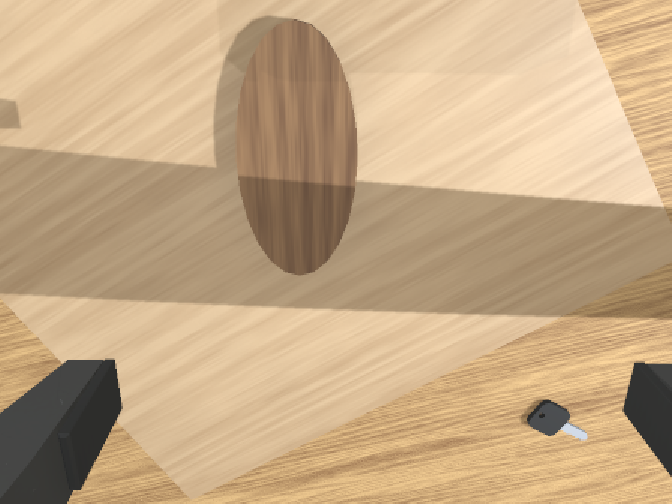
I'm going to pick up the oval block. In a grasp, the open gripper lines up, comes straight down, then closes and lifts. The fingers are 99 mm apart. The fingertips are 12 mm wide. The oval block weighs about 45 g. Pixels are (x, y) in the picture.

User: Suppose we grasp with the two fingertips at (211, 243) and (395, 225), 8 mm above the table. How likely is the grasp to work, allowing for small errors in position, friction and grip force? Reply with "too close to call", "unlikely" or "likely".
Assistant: likely
